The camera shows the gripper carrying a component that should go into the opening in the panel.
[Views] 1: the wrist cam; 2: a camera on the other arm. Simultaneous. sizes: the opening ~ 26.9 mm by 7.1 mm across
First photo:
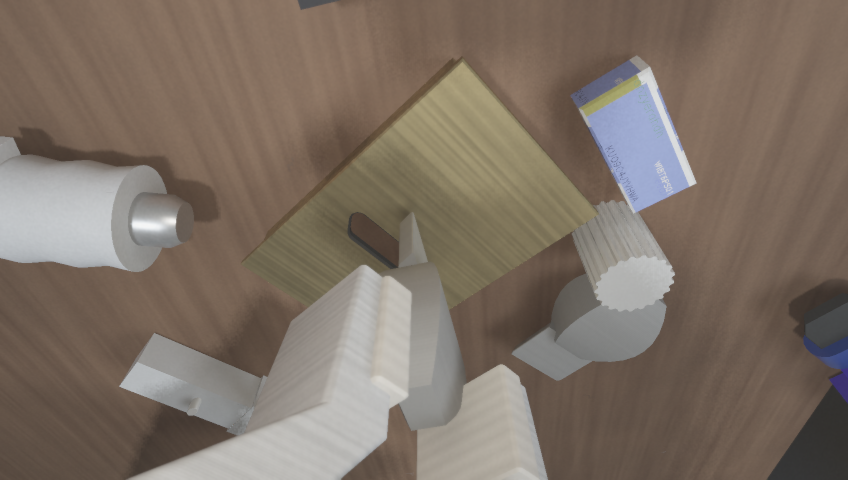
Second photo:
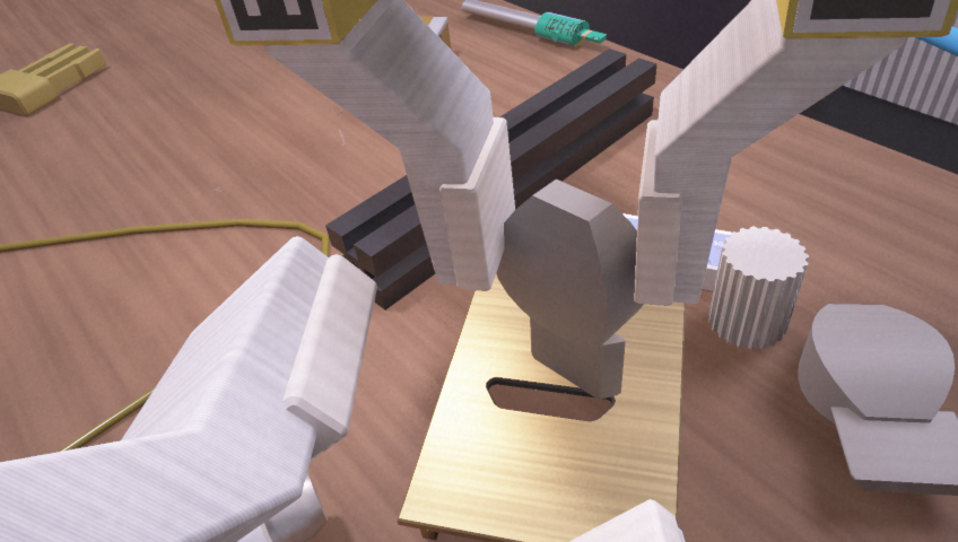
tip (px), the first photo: [416, 249]
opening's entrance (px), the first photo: [388, 250]
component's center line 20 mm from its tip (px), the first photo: [418, 305]
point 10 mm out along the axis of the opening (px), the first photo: [385, 277]
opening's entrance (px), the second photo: [547, 399]
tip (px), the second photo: [570, 372]
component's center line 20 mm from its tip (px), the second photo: [570, 305]
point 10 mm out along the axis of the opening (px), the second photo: [546, 369]
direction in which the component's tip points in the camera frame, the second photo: [0.08, 0.76, 0.65]
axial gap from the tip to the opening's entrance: 1.7 mm
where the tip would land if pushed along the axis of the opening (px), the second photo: [570, 377]
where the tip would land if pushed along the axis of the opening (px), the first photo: [416, 245]
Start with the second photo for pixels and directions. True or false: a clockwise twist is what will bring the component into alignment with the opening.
False
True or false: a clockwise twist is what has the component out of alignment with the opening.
True
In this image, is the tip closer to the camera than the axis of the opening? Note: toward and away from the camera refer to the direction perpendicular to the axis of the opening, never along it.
no
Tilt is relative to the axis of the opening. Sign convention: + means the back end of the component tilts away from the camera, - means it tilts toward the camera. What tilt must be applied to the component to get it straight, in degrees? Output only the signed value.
-3
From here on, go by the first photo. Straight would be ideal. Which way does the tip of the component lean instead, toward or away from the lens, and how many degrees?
Away from the lens, 2°
